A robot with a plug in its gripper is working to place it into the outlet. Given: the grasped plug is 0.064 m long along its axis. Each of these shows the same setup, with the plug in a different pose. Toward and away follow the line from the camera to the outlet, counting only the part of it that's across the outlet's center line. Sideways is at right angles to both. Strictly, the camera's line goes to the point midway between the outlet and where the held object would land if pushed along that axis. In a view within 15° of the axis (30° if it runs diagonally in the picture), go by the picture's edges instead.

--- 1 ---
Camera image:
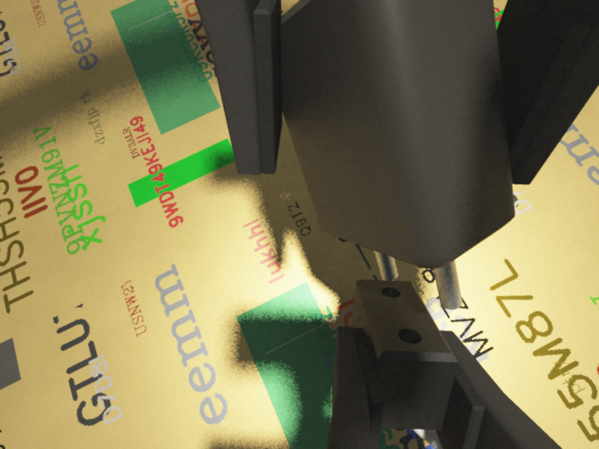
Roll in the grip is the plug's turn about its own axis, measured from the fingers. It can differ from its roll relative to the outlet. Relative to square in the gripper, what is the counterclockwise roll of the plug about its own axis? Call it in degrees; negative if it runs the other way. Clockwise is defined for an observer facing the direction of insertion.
+30
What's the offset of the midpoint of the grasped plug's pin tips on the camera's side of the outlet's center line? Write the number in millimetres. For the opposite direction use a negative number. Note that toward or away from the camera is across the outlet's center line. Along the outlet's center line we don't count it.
+4
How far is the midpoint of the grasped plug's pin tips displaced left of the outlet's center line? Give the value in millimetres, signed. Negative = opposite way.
-3
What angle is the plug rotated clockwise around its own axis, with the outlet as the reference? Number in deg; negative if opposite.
-30
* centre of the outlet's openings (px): (399, 312)
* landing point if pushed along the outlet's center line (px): (411, 323)
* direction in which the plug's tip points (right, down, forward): [0.30, 0.89, 0.33]

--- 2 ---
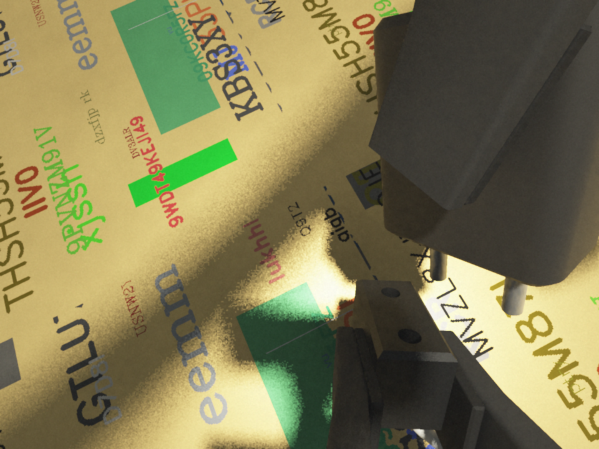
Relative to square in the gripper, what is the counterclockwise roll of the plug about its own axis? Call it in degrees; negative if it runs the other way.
+4
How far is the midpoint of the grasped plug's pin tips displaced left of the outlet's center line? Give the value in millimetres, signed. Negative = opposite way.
-16
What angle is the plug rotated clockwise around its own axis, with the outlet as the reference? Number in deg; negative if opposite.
-37
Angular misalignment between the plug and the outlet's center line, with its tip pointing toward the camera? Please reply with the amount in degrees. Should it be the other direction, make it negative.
-11
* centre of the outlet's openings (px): (399, 312)
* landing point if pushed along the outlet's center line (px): (466, 315)
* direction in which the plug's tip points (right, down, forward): [0.16, 0.87, 0.46]

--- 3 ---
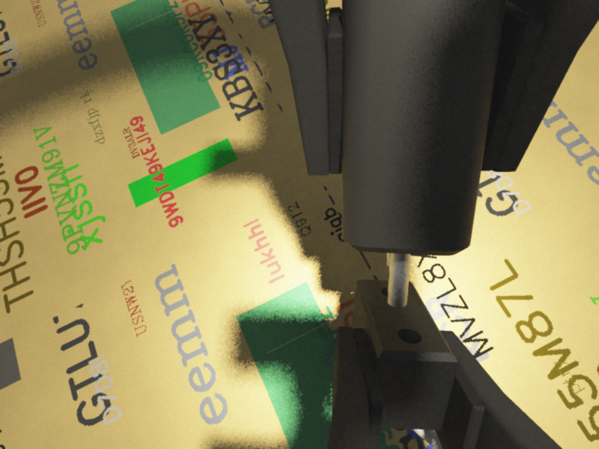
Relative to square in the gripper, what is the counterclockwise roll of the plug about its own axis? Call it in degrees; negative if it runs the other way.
-7
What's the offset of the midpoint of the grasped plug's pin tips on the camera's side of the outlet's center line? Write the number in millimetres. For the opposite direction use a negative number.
-1
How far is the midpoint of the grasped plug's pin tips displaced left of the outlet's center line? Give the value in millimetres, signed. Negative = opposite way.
+2
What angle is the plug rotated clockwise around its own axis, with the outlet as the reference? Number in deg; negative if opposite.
+12
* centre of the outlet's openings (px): (399, 312)
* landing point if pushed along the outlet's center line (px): (391, 308)
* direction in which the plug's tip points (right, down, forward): [0.04, 0.94, 0.35]

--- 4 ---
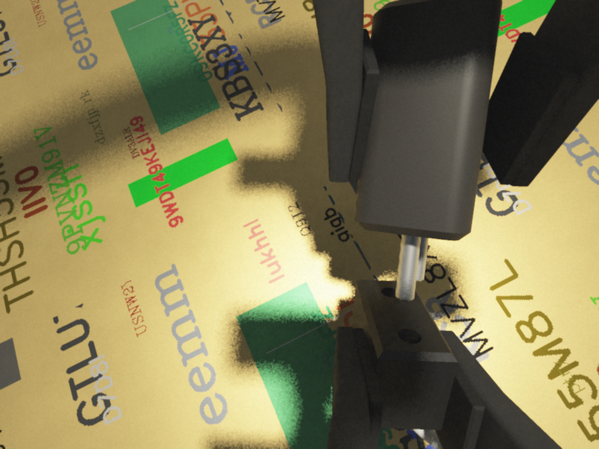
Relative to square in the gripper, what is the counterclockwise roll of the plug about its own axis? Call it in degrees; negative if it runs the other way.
-26
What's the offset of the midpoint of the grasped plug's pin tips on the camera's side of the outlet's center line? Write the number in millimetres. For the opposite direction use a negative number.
-5
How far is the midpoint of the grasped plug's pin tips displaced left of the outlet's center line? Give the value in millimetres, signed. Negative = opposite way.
-2
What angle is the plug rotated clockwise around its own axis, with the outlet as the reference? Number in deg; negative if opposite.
+26
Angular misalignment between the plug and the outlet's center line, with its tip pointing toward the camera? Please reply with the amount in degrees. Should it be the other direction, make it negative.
+12
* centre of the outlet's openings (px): (399, 312)
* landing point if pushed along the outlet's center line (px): (407, 304)
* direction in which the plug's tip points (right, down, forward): [-0.06, 0.99, 0.14]

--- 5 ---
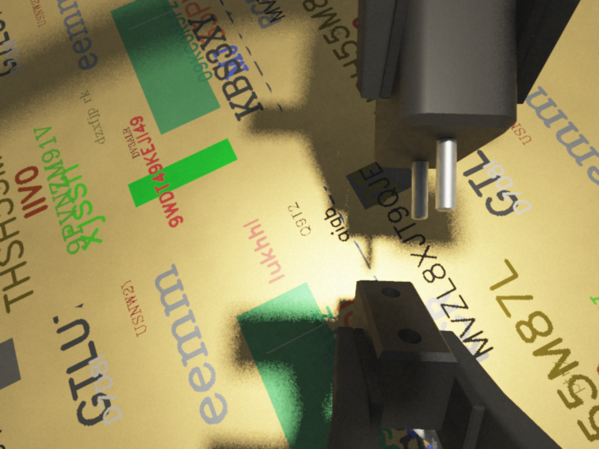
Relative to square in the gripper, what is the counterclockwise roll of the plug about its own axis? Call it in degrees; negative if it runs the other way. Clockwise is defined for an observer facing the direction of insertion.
0
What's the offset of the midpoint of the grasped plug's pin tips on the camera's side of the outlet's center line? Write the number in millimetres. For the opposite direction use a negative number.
-9
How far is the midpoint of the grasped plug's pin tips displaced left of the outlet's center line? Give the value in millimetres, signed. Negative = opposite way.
-4
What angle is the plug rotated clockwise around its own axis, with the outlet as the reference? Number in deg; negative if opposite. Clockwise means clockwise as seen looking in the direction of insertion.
+2
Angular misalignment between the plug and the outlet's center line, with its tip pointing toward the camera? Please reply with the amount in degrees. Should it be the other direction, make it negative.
+24
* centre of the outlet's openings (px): (399, 312)
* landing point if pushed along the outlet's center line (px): (416, 298)
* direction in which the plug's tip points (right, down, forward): [-0.04, 1.00, -0.08]

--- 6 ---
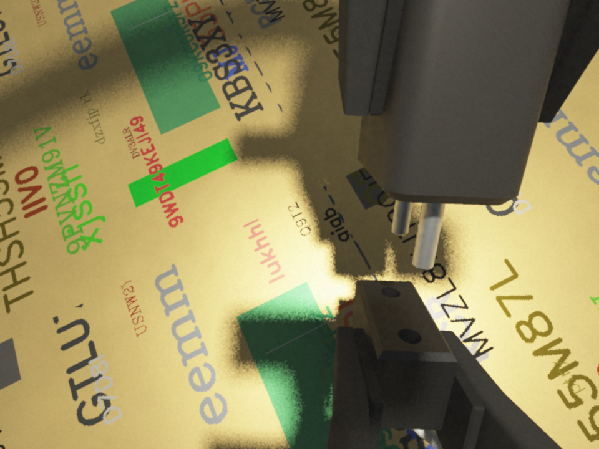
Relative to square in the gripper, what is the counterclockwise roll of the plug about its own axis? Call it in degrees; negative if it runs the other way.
0
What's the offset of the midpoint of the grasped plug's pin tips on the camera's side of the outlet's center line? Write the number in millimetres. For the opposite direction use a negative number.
0
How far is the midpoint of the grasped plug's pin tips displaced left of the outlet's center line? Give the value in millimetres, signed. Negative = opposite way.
0
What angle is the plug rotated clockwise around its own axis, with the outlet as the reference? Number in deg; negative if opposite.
0
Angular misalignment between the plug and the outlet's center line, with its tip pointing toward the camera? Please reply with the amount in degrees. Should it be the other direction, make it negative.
0
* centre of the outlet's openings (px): (399, 312)
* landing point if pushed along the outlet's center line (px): (399, 312)
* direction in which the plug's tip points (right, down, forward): [-0.03, 0.94, 0.35]

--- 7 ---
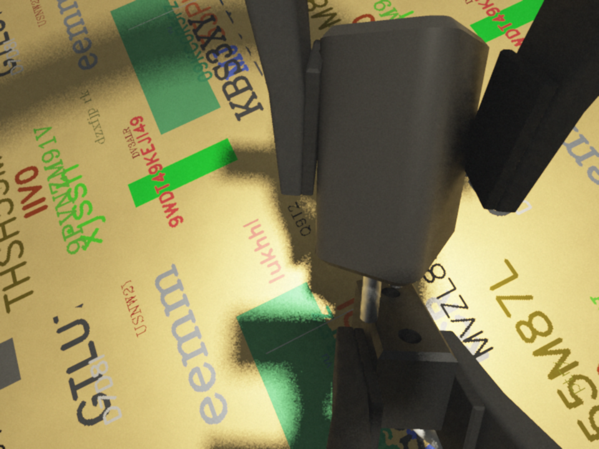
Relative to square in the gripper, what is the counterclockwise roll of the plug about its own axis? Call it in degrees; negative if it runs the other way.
-30
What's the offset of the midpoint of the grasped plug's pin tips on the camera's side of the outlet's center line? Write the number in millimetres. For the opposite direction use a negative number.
-3
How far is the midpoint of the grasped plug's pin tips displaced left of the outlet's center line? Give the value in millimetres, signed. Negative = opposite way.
+4
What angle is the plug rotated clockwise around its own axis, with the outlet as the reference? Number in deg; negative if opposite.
+34
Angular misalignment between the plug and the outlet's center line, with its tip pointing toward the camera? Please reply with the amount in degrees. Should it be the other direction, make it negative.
-2
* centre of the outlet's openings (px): (399, 312)
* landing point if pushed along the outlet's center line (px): (382, 302)
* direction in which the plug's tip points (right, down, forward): [0.00, 0.93, 0.37]
